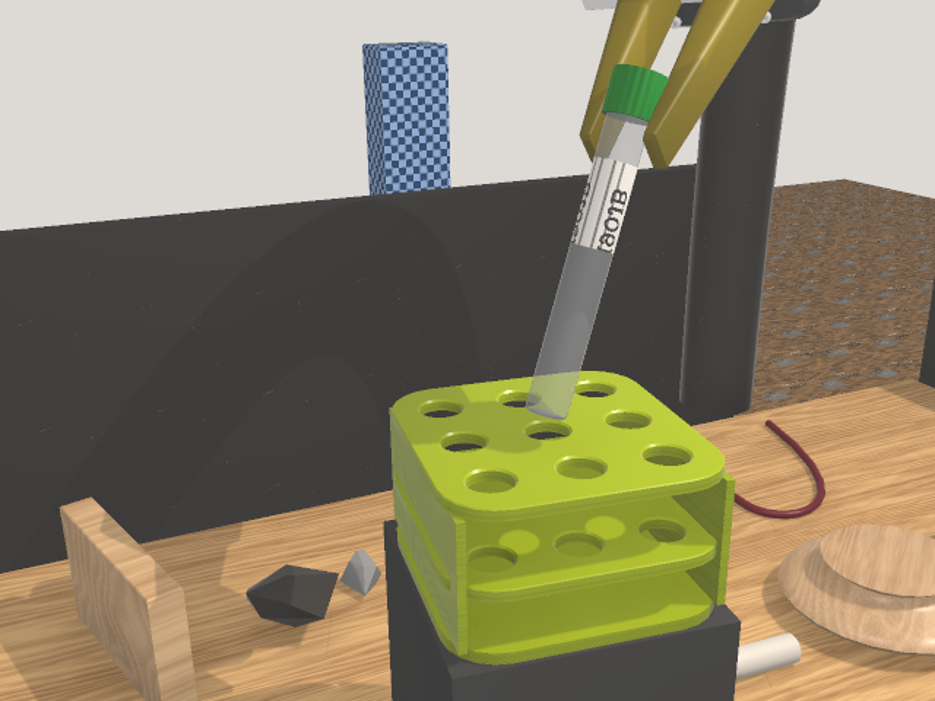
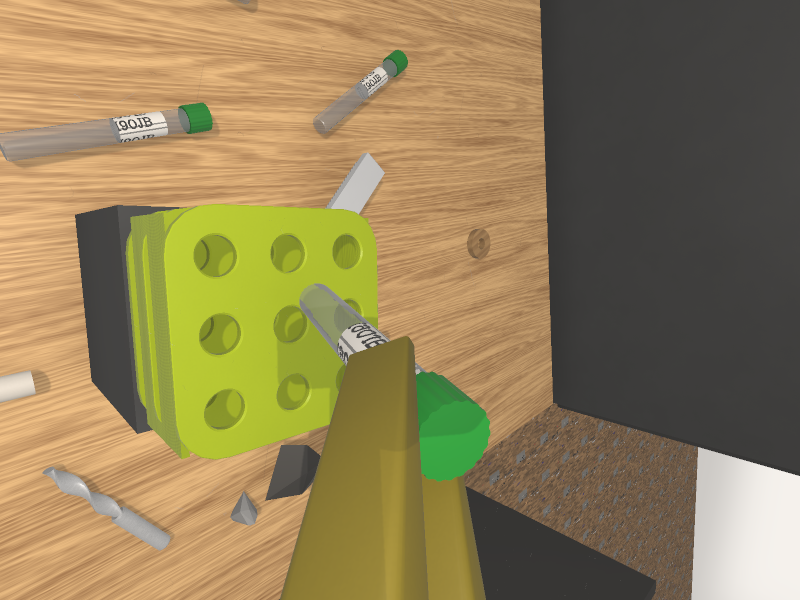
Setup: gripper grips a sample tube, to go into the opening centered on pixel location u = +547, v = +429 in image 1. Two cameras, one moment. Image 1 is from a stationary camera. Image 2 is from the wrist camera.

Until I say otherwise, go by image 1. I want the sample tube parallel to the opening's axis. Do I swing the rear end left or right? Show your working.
Tip at (545, 413)
50 mm back along its center line: (586, 266)
If it were straight, that would be at (547, 266)
The difference has a component of 39.9 px right
At about 3.16 px/mm, that's 39.9 / 3.16 = 12.6 mm
Its rear end leans asin(12.6 / 50) = 15° that way, so its tip points left
Answer: Left

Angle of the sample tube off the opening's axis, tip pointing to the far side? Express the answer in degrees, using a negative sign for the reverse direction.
-14

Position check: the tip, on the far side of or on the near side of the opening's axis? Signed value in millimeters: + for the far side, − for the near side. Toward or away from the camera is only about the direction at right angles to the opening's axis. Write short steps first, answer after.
Image 1: tip at (545, 413), opening at (547, 429)
Image 2: tip at (316, 299), opening at (292, 324)
Let g be the gap along the axis, d the offset away from image 1's camera, and s the offset to the right in image 1
s ≈ -0.7 mm
In image 1 it looks 5.3 mm out along the axis: 0.91 g + 0.41 d = 5.3
In image 2 it looks -12.4 mm across the axis (down is positive): 1.0 d = -12.4
Solving: g = 11.4 mm, d = -12.4 mm
Answer: -12.4
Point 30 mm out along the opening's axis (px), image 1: (548, 347)
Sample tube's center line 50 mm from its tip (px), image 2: (353, 338)
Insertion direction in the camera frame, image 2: [-0.68, -0.10, 0.73]
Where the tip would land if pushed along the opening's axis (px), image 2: (301, 297)
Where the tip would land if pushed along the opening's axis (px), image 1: (545, 445)
